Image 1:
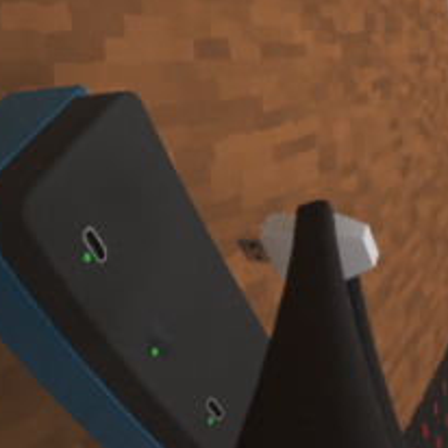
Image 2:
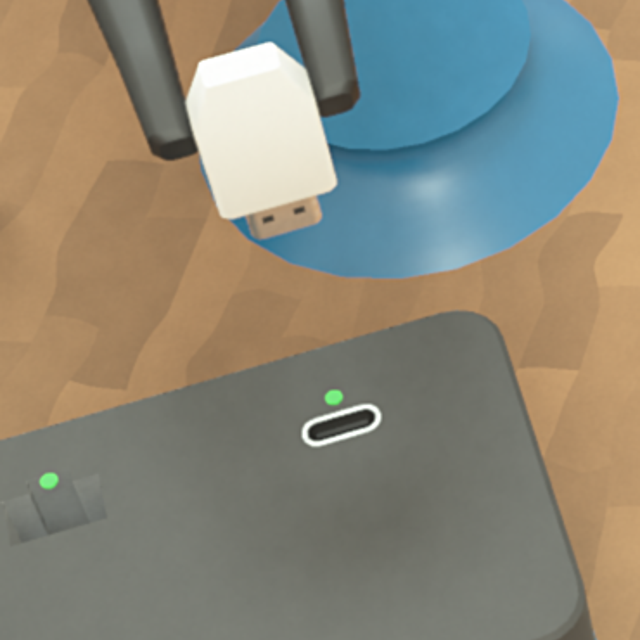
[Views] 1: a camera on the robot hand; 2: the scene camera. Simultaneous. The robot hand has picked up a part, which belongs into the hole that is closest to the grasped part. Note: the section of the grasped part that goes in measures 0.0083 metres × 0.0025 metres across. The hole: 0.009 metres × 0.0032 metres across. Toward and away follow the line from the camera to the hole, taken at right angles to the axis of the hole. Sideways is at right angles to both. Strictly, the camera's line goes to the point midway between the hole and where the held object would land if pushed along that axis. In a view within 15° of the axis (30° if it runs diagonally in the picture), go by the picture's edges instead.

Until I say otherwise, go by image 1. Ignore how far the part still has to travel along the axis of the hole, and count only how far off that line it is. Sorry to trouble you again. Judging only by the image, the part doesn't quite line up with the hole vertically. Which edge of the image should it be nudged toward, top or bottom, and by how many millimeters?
Bottom, 1.4 mm

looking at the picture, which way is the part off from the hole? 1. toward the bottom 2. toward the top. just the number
2

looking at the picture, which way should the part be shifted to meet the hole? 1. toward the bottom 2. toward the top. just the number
1
